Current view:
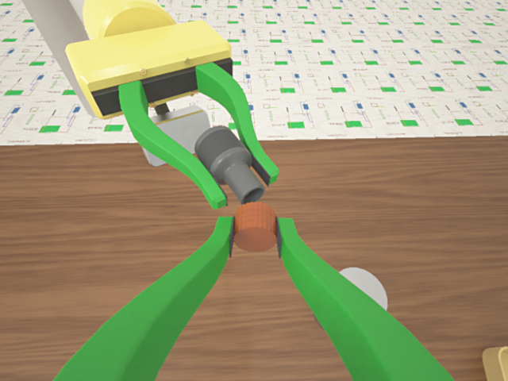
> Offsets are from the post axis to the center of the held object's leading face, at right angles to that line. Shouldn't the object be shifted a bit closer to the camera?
No
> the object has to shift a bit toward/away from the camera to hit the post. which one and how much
away, 3.1 mm
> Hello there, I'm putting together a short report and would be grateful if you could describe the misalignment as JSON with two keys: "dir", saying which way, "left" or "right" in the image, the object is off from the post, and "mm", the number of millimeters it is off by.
{"dir": "left", "mm": 5.2}
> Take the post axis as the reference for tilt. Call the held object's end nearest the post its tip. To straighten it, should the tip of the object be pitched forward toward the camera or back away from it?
The tip should be pitched forward toward the camera.
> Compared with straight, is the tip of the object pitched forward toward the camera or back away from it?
The tip is pitched back away from the camera.
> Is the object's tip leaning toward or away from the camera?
It's leaning away from the camera.
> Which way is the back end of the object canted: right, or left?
It's canted left.
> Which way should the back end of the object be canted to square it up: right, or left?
It should be canted right.
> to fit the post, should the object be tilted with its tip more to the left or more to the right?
left
